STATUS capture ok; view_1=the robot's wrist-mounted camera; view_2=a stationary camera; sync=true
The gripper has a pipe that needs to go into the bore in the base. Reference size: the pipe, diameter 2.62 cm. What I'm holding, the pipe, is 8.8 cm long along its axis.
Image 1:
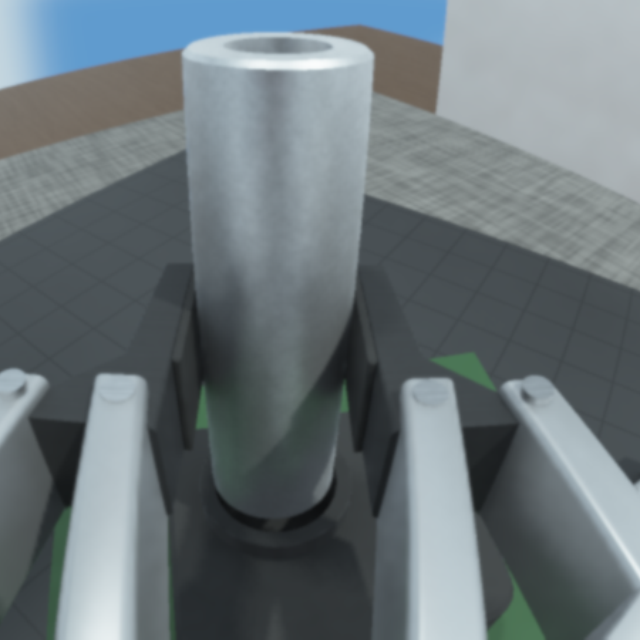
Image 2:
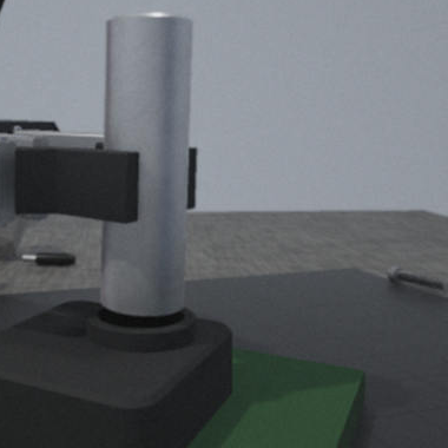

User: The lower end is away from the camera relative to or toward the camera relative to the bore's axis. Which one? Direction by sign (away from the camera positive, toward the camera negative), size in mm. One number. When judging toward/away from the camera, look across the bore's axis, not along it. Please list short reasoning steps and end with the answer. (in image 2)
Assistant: Image 2: lower end at (141, 302), bore at (140, 314)
Image 1: lower end at (272, 469), bore at (275, 479)
Let g be the gap along the axis, d the offset away from image 2's camera, and s the offset to the right in image 2
s ≈ 0.5 mm
In image 2 it looks 3.9 mm out along the axis: 0.96 g + 0.29 d = 3.9
In image 1 it looks -0.7 mm across the axis (right is positive): -0.82 d - 0.57 s = -0.7
Solving: g = 3.9 mm, d = 0.5 mm
=> 0.5
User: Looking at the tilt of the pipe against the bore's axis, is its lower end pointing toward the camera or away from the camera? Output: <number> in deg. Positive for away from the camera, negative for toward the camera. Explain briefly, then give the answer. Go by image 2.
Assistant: If it were straight, the pipe would be seen about 74° from end-on
It's seen about 72° from end-on
Its top leans 74 - 72 = 2° toward the camera, so its lower end points away from the camera
=> 2
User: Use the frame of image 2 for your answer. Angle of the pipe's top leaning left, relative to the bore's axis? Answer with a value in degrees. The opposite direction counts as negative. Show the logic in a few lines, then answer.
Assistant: Lower end at (141, 302)
50 mm back along its center line: (145, 144)
If it were straight, that would be at (140, 144)
The difference has a component of 5.9 px right
At about 3.24 px/mm, that's 5.9 / 3.24 = 1.8 mm
Its top leans asin(1.8 / 50) = 2° that way, so its lower end points left
=> -2
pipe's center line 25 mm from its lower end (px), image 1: (273, 389)
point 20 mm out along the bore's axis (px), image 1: (276, 424)
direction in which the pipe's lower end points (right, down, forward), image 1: [-0.01, 0.86, 0.51]
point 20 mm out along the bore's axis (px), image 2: (139, 252)
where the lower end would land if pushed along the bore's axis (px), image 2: (141, 314)
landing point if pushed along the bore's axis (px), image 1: (272, 479)
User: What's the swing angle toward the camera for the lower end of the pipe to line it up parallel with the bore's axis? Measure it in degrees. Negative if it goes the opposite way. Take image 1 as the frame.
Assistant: -3
